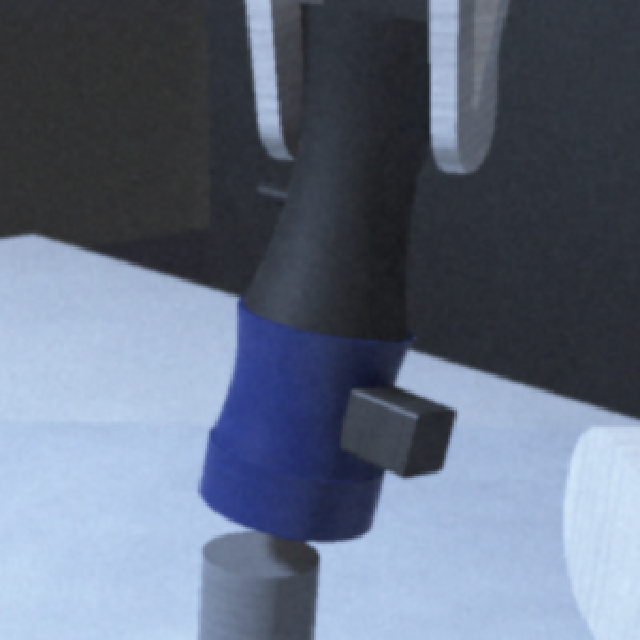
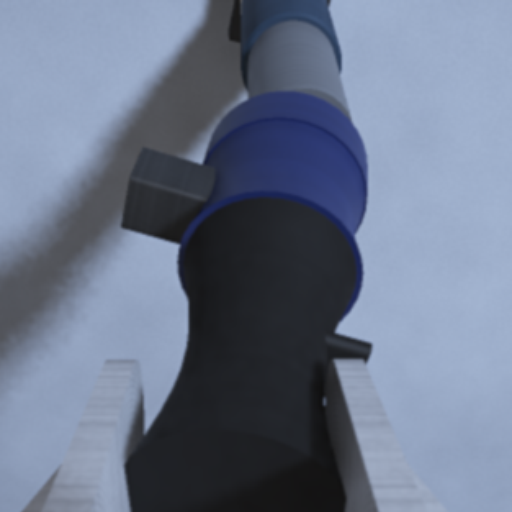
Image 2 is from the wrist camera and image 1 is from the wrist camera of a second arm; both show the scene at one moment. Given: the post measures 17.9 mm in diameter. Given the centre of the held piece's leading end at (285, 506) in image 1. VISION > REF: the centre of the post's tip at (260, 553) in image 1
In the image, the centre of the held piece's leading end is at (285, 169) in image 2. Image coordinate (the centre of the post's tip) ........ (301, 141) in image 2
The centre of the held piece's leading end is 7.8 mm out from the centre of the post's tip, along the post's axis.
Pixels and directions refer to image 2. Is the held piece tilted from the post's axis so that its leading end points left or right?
right
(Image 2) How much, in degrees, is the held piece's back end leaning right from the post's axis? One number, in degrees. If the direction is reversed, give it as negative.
-7
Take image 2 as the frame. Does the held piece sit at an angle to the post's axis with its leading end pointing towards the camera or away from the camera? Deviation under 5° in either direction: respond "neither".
neither
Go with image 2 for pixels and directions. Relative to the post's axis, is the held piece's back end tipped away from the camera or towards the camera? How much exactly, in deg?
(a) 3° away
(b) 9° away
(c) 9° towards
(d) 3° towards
a
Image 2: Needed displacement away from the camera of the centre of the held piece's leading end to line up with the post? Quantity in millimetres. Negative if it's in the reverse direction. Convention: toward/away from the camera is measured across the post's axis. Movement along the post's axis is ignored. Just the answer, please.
-1
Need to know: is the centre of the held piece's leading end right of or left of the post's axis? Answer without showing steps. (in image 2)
left
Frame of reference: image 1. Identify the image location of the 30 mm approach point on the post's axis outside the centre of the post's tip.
(272, 359)
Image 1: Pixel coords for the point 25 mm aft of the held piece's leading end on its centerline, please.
(320, 344)
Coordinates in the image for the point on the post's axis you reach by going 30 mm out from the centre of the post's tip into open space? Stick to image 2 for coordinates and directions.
(313, 230)
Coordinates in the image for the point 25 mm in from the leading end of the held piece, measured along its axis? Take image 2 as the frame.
(271, 257)
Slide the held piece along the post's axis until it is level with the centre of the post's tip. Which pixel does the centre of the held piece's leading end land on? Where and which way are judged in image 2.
(284, 148)
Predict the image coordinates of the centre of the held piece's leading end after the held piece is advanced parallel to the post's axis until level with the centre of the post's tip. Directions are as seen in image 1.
(281, 555)
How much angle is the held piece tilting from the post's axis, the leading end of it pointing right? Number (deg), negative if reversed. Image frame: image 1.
-8
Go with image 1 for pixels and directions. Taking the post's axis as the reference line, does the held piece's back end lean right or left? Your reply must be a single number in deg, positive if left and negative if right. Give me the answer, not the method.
-8
